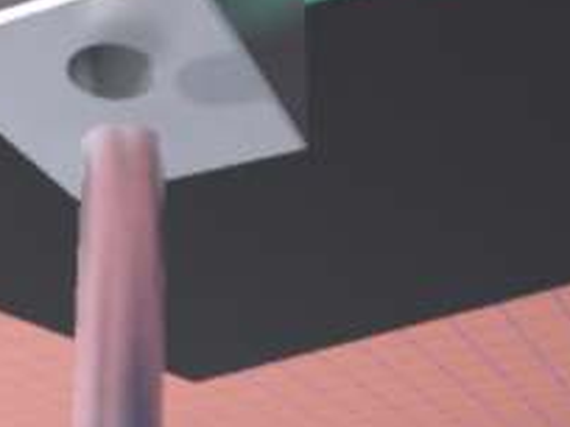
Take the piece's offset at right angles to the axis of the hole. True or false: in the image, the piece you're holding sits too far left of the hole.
False
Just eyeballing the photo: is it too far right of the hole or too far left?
It's too far right.
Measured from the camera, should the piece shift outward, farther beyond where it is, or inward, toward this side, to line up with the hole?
Inward
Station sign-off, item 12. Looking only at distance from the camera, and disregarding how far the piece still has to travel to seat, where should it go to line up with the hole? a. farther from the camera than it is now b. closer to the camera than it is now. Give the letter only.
b
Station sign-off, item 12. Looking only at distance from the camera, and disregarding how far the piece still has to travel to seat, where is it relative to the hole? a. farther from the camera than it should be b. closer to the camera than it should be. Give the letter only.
a
